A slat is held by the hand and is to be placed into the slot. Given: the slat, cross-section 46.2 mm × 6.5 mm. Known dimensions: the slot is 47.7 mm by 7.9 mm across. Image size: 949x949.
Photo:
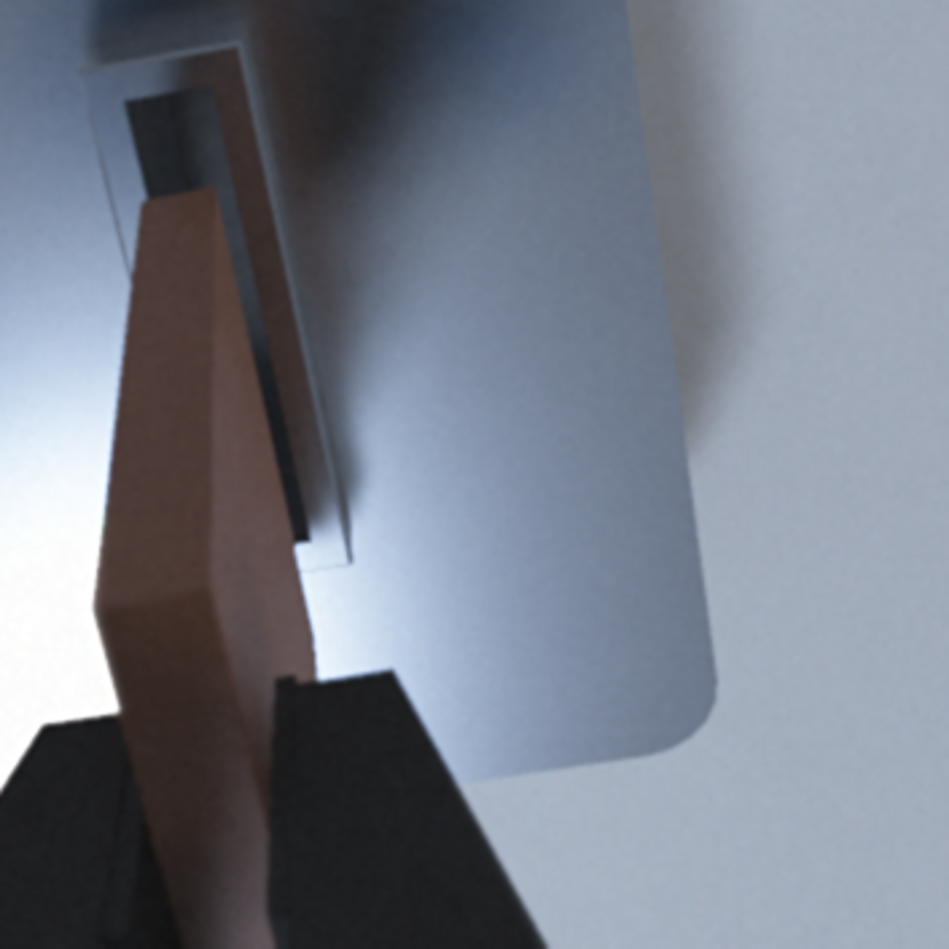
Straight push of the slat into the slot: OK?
No. Tilt the slat's back end 3° left, pivoting on its leading end. Shift the slat 1.9 mm left and 6.0 mm towards the camera. Then slide it straight in.
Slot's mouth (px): (222, 331)
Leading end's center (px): (232, 428)
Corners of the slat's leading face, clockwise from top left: (141, 200), (214, 186), (315, 635), (248, 648)
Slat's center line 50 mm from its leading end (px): (237, 822)
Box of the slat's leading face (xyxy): [141, 186, 315, 648]
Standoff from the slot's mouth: 6.9 mm
